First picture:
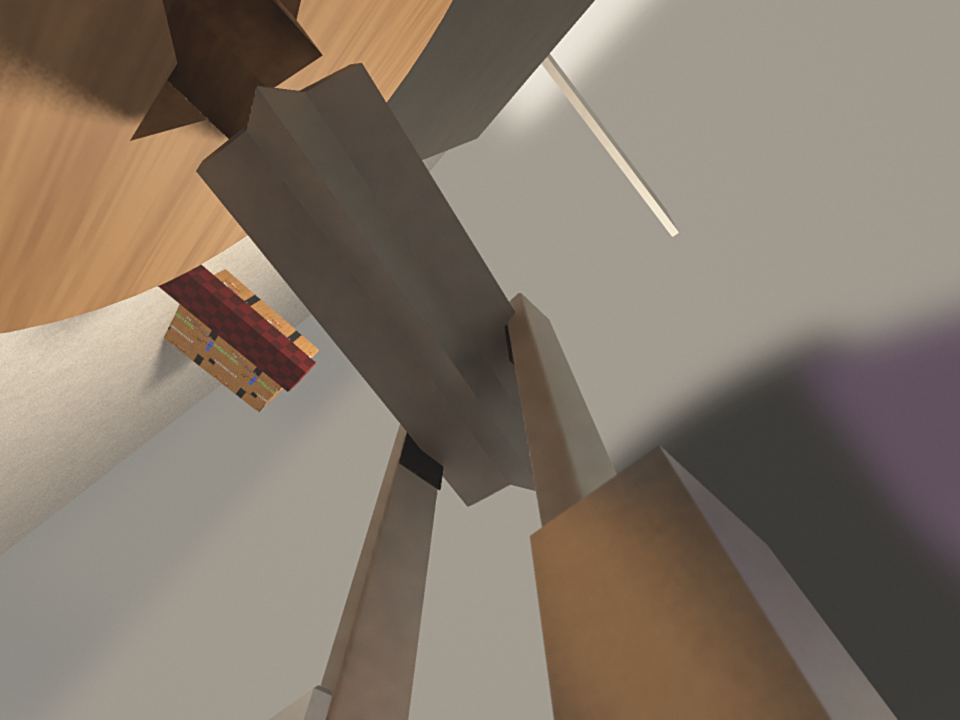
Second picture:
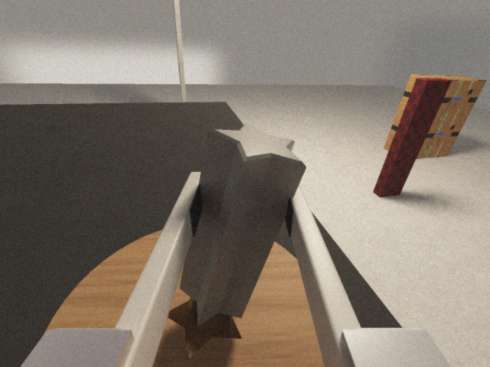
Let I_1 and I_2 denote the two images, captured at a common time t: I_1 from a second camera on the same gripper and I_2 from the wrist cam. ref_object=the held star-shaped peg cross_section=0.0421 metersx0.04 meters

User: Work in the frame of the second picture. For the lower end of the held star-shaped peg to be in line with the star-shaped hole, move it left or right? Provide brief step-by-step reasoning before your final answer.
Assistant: Tip at (214,295), star-shaped hole at (206,313)
Gap along the axis ≈ 10.0 mm
Pushed straight in, it lands at (214,304)
Its miss has a component of 8.3 px right
Scale that way ≈ 1.57 px/mm
Offset = 8.3 / 1.57 = 5.3 mm
Answer: Left

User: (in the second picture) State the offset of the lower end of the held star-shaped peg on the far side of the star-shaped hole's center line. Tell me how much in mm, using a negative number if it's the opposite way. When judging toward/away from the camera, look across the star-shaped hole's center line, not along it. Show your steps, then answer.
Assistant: The second picture: tip at (214,295), star-shaped hole at (206,313)
The first picture: tip at (283,121), star-shaped hole at (241,59)
Let g be the gap along the axis, d the offset away from the second picture's camera, and s the offset to the right in the second picture
s ≈ 5.3 mm
In the second picture it looks 9.3 mm out along the axis: 0.51 g + 0.86 d - 0.03 s = 9.3
In the first picture it looks 12.0 mm out along the axis: 0.87 g + 0.45 d + 0.19 s = 12.0
Solving: g = 10.0 mm, d = 5.1 mm
Answer: 5.1

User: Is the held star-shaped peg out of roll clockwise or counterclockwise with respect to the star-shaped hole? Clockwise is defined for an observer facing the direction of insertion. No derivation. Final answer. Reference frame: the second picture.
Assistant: Clockwise

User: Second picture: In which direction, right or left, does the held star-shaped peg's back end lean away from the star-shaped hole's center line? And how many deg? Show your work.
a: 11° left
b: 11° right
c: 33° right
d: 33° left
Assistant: Tip at (214,295)
50 mm back along its center line: (231,239)
If it were straight, that would be at (212,237)
The difference has a component of 18.7 px right
At about 1.89 px/mm, that's 18.7 / 1.89 = 9.9 mm
Its back end leans asin(9.9 / 50) = 11° that way, so its tip points left
Answer: b
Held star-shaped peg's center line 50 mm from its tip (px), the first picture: (412,303)
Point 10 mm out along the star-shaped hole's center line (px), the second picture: (205,303)
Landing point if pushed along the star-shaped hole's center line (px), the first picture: (247,84)
